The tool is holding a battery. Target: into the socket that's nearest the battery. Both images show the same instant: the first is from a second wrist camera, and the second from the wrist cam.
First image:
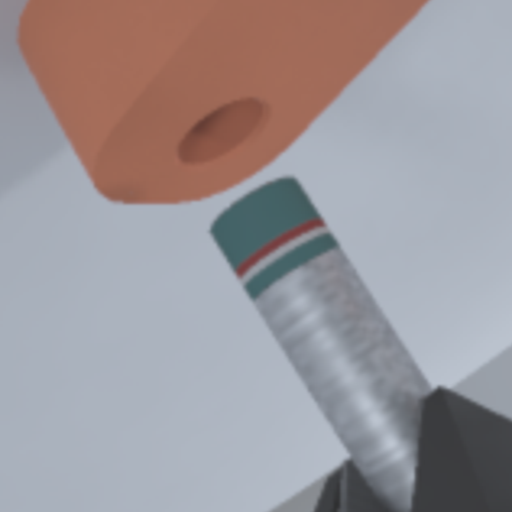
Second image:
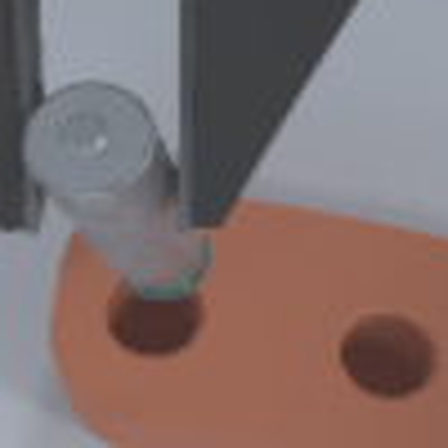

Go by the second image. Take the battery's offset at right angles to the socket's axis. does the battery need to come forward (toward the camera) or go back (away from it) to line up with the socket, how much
forward, 4 mm

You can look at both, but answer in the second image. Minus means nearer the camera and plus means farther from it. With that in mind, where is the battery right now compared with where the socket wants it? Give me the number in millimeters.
+4 mm

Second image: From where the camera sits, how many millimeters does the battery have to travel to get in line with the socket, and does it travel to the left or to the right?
1 mm, to the left

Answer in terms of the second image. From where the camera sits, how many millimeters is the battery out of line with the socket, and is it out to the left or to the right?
1 mm, to the right

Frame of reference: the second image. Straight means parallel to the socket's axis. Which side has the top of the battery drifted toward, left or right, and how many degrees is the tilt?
Left, 7°

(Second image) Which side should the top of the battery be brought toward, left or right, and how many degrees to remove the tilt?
Right, 7°

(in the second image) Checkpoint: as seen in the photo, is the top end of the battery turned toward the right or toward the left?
left

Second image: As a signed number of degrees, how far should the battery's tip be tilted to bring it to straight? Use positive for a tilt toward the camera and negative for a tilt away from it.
+6°
